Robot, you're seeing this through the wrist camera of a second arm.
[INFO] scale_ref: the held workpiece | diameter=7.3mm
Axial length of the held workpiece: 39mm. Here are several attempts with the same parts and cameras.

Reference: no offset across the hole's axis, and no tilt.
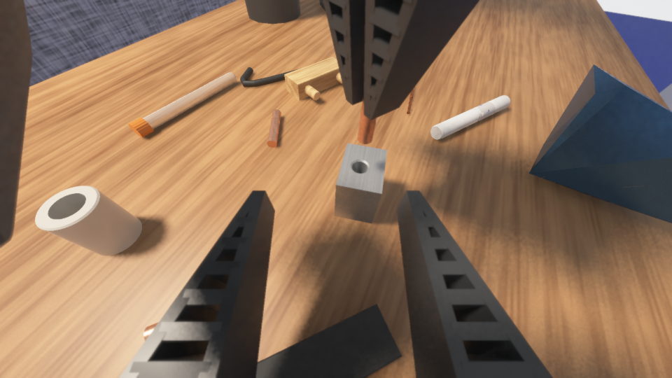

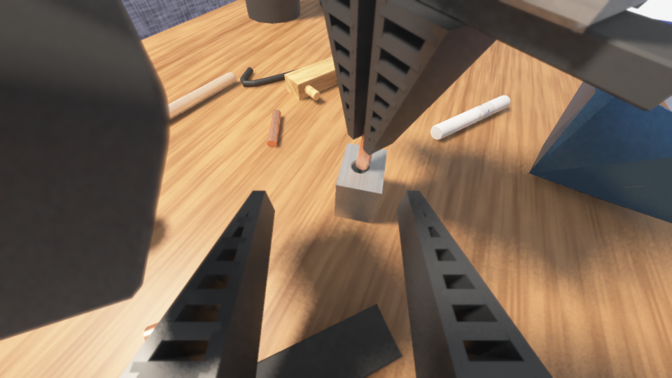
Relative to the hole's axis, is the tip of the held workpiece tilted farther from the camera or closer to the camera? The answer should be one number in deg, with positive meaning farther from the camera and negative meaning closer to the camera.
1
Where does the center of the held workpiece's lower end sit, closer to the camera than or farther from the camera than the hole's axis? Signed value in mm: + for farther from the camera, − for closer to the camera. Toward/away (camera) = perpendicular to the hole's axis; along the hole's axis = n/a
0.8
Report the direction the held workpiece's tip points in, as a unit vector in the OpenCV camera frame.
[-0.08, 0.57, 0.82]

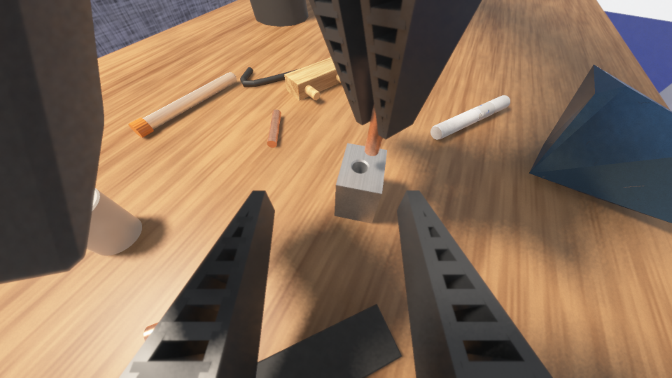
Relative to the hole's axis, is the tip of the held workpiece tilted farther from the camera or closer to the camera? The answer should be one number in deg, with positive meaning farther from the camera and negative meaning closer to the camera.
3
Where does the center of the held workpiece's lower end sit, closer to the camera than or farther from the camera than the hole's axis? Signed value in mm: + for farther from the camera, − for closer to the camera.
1.1
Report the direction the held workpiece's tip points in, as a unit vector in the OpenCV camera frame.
[-0.04, 0.54, 0.84]

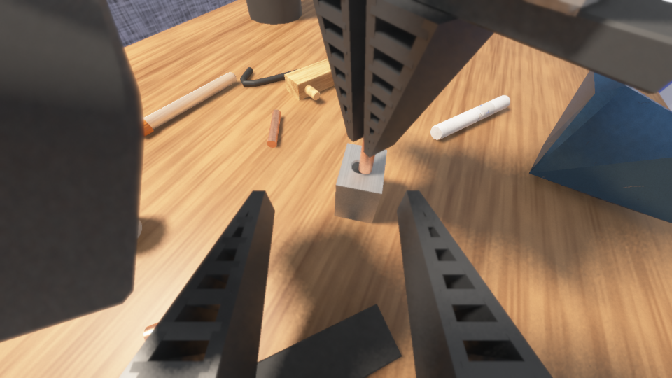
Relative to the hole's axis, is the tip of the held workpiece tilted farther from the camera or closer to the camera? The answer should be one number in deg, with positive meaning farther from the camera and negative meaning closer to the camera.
-3
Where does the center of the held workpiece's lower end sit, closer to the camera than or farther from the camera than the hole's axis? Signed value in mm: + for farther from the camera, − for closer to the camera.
-2.1
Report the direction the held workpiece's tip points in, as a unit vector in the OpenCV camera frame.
[-0.02, 0.62, 0.78]

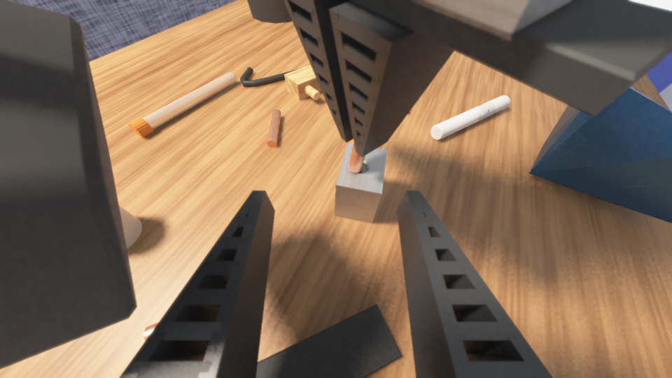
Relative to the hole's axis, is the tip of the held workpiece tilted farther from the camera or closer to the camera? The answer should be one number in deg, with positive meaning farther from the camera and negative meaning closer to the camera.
-5
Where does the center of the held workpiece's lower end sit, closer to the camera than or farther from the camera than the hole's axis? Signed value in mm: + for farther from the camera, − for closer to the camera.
-2.5
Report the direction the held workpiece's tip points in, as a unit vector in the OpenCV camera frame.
[-0.14, 0.64, 0.76]

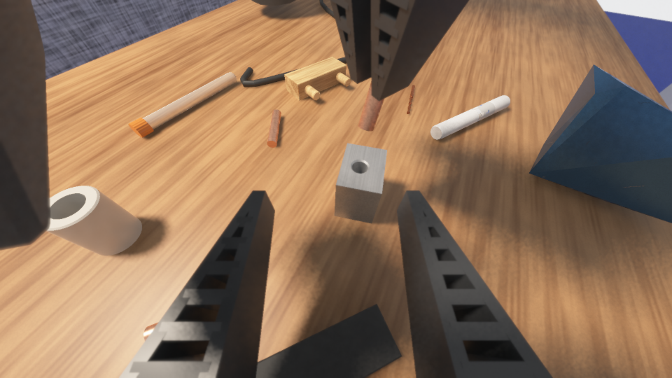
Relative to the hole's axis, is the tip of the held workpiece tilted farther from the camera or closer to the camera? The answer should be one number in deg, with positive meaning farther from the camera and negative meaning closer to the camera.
-18
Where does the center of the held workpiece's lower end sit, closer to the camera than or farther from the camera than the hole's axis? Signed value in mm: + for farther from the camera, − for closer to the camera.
-1.7
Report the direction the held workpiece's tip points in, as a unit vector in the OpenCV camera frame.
[-0.22, 0.77, 0.60]

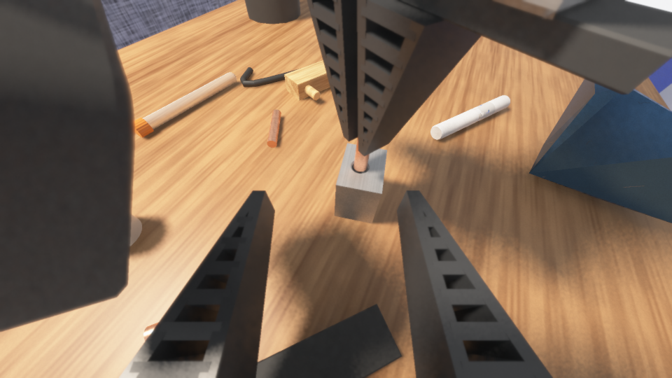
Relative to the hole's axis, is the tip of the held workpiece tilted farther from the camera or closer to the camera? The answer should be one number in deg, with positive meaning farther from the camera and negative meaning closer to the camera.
0
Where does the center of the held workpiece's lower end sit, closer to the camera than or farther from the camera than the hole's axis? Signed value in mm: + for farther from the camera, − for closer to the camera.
-0.3
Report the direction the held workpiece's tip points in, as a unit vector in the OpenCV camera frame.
[-0.03, 0.59, 0.81]

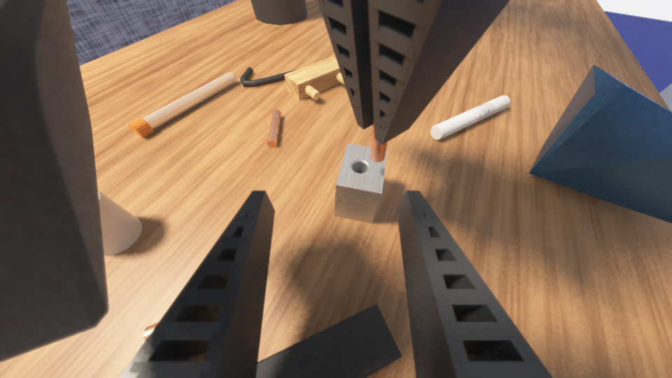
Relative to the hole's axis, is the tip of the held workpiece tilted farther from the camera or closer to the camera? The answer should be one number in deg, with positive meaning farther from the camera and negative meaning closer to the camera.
3
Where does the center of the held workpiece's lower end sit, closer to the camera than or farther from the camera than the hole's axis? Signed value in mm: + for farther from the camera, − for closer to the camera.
-2.2
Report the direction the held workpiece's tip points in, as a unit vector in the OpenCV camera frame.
[0.06, 0.56, 0.82]
